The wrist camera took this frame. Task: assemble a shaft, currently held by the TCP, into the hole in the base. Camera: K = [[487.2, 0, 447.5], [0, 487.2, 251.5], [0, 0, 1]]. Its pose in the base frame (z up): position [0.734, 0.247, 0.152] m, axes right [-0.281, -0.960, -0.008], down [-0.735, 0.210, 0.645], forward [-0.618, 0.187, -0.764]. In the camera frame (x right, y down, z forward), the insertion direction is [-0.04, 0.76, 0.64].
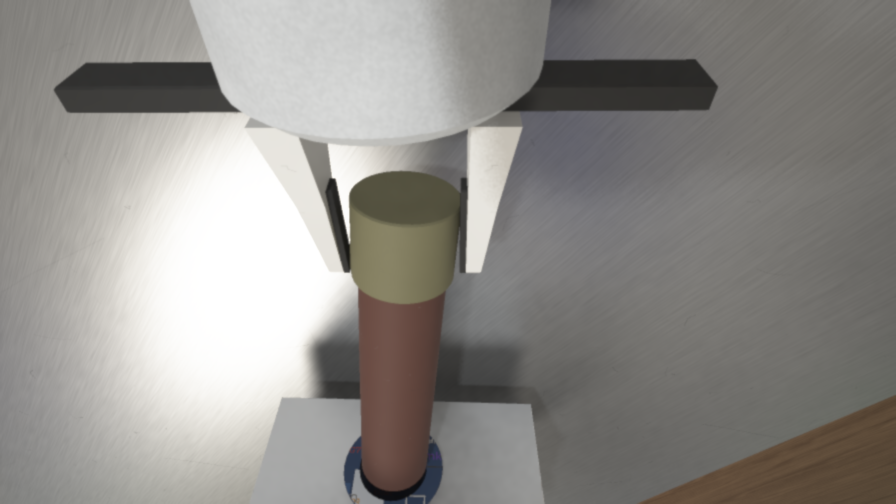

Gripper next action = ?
Tilt the shaft's back end 4° to the left and 5° toward the viewer, pivoting on its leading end. Then guide it straight in.
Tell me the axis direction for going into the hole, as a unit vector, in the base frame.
[-0.95, 0.32, 0.00]
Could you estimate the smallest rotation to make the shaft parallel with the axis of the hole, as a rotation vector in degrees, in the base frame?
[-2, -5, 3]
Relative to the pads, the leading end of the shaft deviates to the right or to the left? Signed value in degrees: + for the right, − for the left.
-6
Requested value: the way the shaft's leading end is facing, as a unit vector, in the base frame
[-0.93, 0.36, 0.09]
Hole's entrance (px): (393, 466)
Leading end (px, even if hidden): (394, 462)
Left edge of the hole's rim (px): (359, 470)
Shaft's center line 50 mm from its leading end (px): (397, 384)
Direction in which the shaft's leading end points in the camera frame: [-0.09, 0.81, 0.57]
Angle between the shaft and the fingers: 11°
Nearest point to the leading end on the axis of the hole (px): (393, 462)
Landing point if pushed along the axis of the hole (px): (394, 466)
